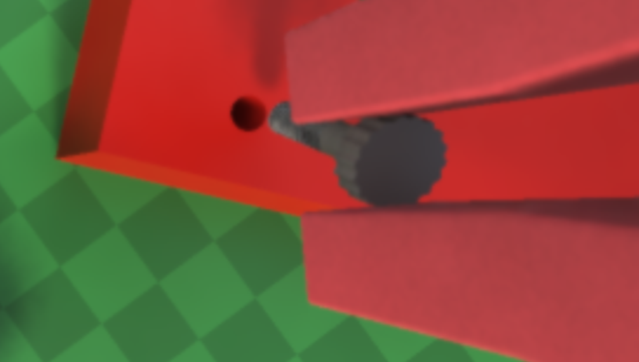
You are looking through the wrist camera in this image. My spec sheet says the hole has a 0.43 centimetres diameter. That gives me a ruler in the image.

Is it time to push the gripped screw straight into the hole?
Not yet. Tilt the gripped screw's back end 19.4 degrees toward the top of the picture, pivoting on its leading end. Shift the gripped screw 1.2 mm toward the top of the picture and 1.9 mm toward the viewer. Then slide it straight in.

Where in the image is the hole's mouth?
(248, 113)

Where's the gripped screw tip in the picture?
(283, 117)

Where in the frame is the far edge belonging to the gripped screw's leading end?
(300, 113)

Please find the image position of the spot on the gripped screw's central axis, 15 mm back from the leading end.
(369, 151)

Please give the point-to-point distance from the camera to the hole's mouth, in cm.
13.4 cm

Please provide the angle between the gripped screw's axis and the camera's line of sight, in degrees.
35.1 degrees

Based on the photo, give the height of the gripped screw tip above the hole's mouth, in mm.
3.9 mm

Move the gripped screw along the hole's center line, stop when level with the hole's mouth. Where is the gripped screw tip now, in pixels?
(266, 120)

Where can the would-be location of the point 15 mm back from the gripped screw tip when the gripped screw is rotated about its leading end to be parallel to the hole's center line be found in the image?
(362, 102)
